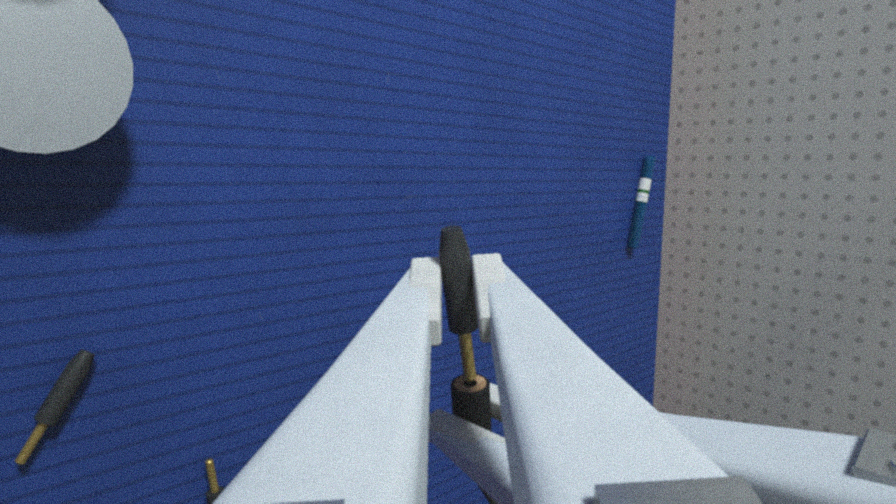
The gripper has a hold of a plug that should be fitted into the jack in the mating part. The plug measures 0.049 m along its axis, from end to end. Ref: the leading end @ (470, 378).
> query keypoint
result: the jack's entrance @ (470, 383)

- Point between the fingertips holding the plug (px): (456, 267)
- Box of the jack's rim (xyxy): [462, 379, 477, 387]
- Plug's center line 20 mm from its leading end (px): (462, 321)
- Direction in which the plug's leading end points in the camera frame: [0.12, 0.93, 0.34]
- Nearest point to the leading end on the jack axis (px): (469, 373)
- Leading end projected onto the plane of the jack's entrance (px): (470, 388)
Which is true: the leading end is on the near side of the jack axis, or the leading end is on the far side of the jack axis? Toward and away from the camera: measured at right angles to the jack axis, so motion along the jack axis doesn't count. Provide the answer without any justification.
Near side
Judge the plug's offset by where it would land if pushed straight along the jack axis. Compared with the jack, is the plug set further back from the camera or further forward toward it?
Further forward
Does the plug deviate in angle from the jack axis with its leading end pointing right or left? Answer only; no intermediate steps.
Right
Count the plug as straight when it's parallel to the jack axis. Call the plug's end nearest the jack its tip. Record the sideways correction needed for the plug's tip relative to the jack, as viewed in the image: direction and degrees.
Left, 4°
